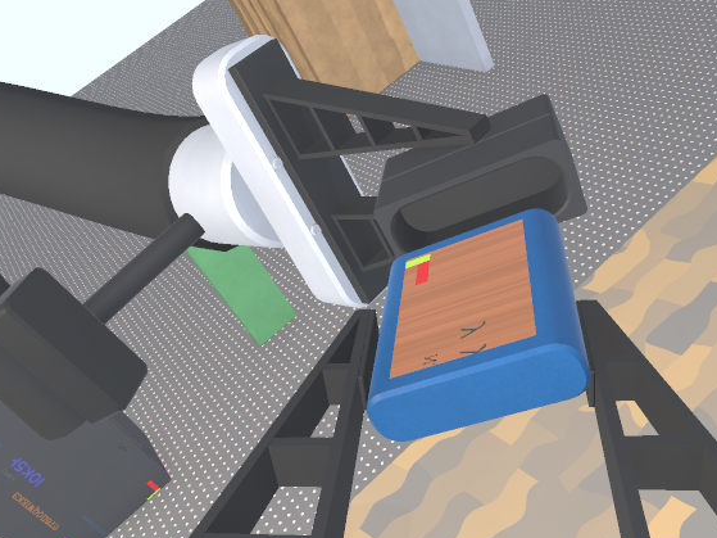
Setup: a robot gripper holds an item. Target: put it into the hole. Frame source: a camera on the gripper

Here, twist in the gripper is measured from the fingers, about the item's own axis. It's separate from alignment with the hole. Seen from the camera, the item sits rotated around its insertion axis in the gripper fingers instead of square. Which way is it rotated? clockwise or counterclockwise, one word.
counterclockwise
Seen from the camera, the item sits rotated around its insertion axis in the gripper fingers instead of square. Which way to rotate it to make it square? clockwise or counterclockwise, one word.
clockwise
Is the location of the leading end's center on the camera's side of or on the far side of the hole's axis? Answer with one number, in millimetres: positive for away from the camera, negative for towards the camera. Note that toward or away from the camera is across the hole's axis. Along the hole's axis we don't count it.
2.0
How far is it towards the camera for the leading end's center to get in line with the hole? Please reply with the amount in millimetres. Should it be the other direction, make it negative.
2.0
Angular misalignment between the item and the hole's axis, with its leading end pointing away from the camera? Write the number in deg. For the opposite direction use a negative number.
0
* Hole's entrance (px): (477, 211)
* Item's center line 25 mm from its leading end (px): (473, 304)
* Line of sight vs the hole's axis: 27°
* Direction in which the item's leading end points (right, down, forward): [0.16, -0.51, 0.85]
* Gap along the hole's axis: 20.9 mm
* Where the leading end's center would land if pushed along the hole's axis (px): (473, 218)
